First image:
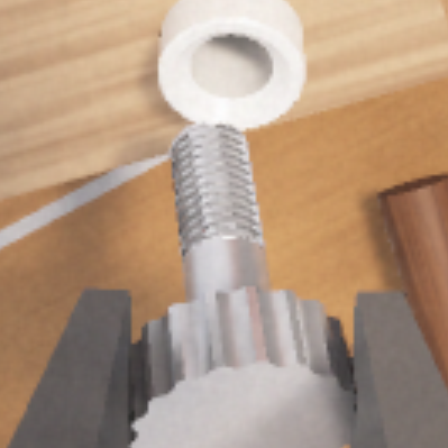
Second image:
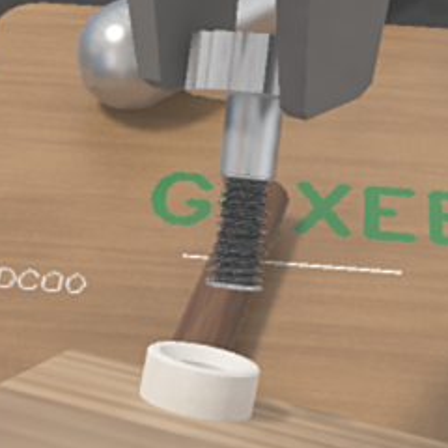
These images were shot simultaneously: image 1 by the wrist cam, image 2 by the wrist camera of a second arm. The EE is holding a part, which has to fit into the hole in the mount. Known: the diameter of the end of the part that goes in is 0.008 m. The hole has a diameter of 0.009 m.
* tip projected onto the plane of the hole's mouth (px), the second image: (218, 361)
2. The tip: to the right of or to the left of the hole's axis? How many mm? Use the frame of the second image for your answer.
right, 1.9 mm
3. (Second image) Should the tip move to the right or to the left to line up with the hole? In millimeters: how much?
left, 1.9 mm
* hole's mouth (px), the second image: (204, 357)
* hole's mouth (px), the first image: (231, 78)
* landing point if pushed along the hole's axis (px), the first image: (211, 79)
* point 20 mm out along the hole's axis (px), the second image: (233, 213)
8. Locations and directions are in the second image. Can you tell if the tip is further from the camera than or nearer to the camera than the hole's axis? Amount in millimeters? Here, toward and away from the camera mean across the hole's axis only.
nearer, 0.9 mm
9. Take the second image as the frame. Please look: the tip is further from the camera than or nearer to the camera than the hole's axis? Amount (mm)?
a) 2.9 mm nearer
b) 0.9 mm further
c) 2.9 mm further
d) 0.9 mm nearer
d
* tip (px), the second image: (233, 287)
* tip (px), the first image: (208, 147)
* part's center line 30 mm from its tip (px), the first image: (243, 403)
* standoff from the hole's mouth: 10.3 mm
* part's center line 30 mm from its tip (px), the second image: (260, 63)
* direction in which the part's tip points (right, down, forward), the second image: [-0.12, 0.99, 0.05]
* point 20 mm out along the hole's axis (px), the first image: (228, 216)
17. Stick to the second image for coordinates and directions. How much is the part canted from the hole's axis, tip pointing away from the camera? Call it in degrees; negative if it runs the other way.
-6
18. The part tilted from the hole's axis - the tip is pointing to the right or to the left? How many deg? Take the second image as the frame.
right, 5°
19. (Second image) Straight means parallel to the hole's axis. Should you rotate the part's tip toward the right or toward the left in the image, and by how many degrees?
Toward the left, 5°
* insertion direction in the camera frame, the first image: [0.01, -0.65, 0.76]
